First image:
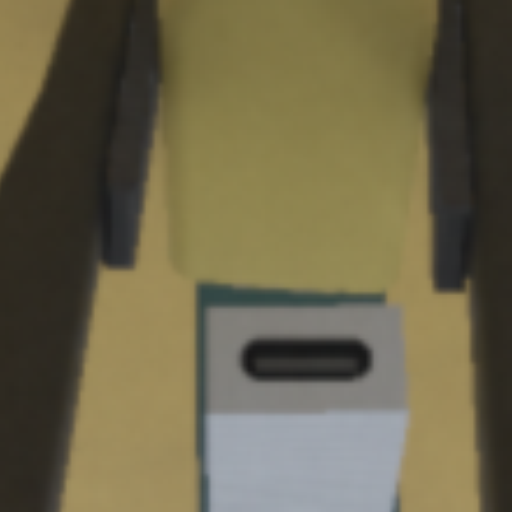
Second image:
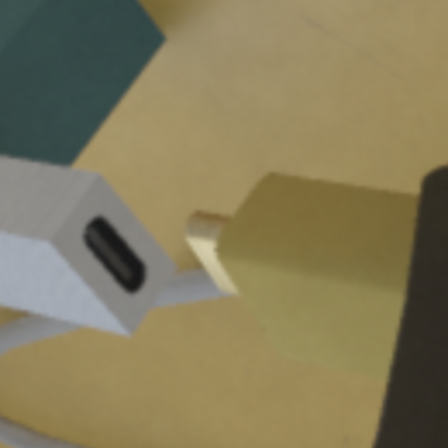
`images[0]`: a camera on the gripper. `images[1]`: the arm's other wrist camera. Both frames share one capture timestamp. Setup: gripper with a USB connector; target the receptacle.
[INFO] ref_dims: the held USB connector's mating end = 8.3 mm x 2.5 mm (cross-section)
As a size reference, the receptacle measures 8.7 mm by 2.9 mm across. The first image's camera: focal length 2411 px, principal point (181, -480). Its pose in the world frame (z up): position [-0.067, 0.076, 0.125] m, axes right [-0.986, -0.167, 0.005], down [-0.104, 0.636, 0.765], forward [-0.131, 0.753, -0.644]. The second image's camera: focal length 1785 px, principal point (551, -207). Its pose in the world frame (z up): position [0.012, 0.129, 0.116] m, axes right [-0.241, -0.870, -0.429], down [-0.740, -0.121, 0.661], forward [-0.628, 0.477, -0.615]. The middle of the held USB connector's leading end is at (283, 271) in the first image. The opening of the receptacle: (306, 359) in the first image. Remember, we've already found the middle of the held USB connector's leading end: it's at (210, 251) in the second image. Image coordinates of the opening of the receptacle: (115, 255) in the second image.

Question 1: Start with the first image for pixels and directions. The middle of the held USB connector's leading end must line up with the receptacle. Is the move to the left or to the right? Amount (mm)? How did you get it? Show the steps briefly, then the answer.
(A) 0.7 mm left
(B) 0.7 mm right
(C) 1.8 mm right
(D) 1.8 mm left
Tip at (283, 271), receptacle at (306, 359)
Gap along the axis ≈ 11.6 mm
Pushed straight in, it lands at (279, 343)
Its miss has a component of 27.5 px to the left
Scale that way ≈ 15.43 px/mm
Offset = 27.5 / 15.43 = 1.8 mm
So: C
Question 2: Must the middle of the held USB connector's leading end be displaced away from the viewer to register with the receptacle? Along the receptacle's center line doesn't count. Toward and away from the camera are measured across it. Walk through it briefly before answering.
The first image: tip at (283, 271), receptacle at (306, 359)
The second image: tip at (210, 251), receptacle at (115, 255)
Let g be the gap along the axis, d the offset away from the first image's camera, and s the offset to the right in the first image
s ≈ -1.8 mm
In the first image it looks 4.9 mm out along the axis: 0.36 g + 0.93 d + 0.01 s = 4.9
In the second image it looks 7.1 mm out along the axis: 0.68 g + 0.41 d + 0.61 s = 7.1
Solving: g = 11.6 mm, d = 0.8 mm
So: no
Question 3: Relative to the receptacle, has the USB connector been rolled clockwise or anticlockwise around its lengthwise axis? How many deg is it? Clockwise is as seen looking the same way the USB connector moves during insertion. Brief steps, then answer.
Across its tip, its midline runs from (217, 266) to (350, 275)
Matched to the receptacle, that would run from (216, 271) to (350, 270)
So it's rolled about 5° clockwise
So: clockwise, 5°
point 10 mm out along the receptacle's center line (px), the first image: (310, 297)
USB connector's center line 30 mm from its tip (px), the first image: (296, 36)
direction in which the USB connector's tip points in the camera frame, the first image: [0.01, 0.64, 0.76]
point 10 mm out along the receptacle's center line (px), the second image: (200, 272)
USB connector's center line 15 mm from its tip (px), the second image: (352, 279)
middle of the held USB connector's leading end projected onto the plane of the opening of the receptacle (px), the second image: (112, 232)
